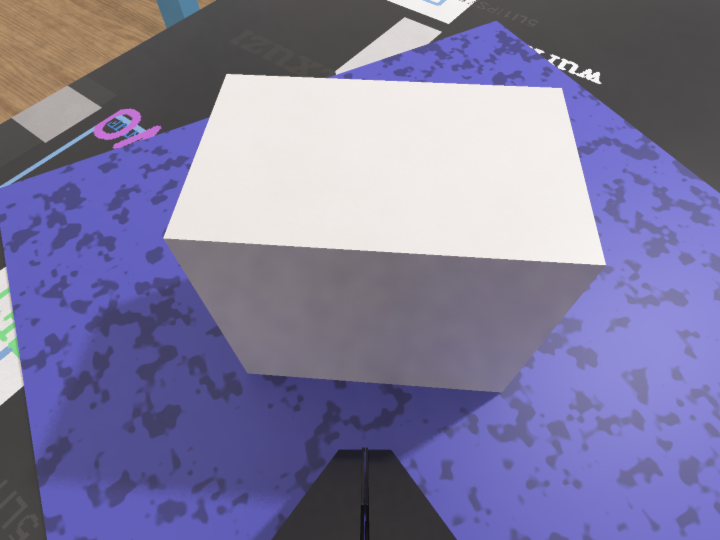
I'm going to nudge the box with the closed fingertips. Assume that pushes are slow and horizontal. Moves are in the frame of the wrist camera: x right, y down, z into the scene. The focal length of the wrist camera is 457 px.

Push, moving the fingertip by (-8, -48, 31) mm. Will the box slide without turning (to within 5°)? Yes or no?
No

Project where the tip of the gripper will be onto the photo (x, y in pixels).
(340, 282)

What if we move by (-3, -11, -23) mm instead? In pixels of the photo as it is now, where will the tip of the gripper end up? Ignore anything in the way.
(353, 457)

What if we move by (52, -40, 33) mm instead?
(514, 306)

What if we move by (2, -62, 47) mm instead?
(368, 245)

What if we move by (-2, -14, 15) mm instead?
(357, 393)
